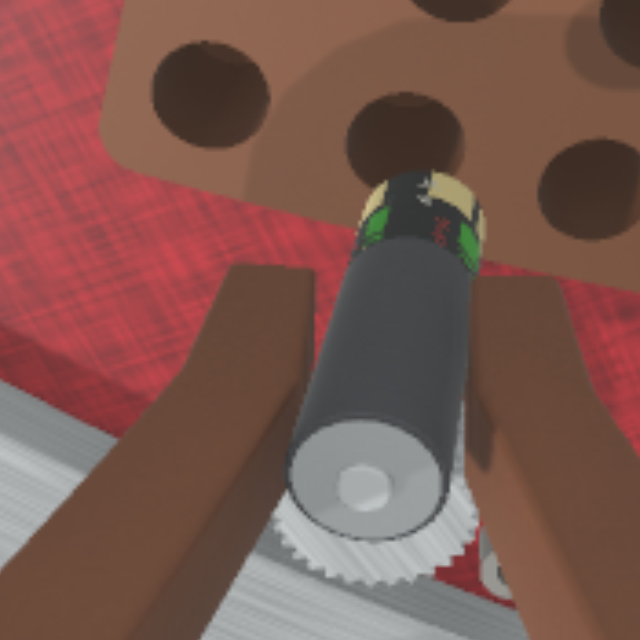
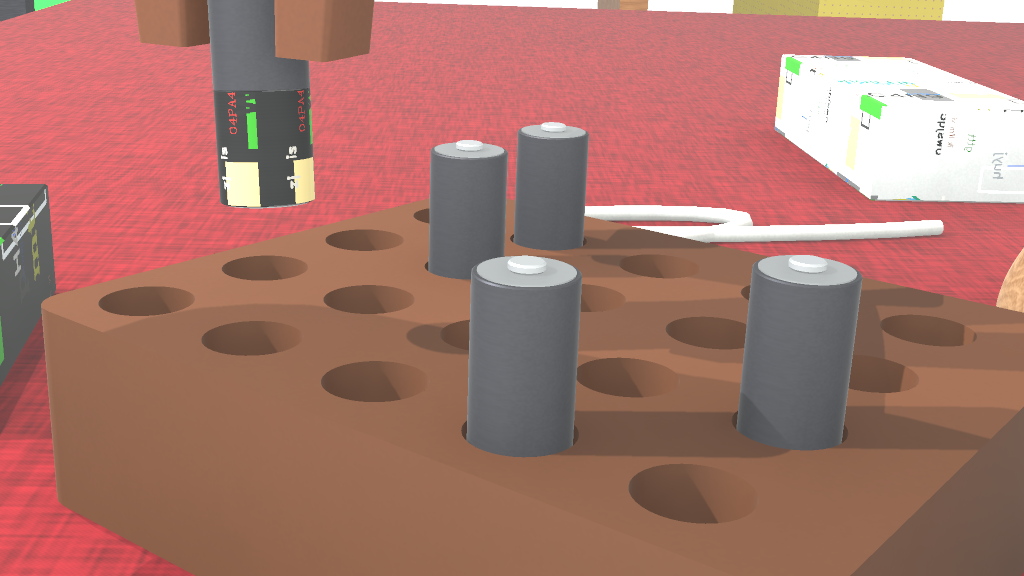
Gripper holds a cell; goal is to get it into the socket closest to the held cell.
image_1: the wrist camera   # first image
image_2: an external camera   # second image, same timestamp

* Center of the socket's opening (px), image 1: [405, 146]
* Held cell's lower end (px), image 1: [423, 224]
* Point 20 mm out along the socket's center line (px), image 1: [401, 225]
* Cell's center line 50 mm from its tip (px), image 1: [365, 481]
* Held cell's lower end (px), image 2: [268, 202]
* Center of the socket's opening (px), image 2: [252, 337]
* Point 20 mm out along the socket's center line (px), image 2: [249, 215]
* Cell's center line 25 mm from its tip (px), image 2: [259, 35]
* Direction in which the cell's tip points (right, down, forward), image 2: [0.01, 0.98, 0.21]
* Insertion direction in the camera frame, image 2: [-0.03, 0.95, 0.31]
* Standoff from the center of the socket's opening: 0.022 m
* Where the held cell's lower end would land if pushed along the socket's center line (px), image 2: [271, 337]
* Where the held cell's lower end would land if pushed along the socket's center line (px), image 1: [425, 137]
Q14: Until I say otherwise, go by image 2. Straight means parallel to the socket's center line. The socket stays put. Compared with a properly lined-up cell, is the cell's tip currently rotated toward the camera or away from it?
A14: The tip is rotated 6° toward the camera.
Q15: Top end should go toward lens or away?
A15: toward
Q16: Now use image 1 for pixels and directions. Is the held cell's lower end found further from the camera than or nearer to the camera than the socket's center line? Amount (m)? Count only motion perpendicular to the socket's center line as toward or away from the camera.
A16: Nearer, 0.001 m
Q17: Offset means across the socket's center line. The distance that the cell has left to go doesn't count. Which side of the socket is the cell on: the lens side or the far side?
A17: the lens side
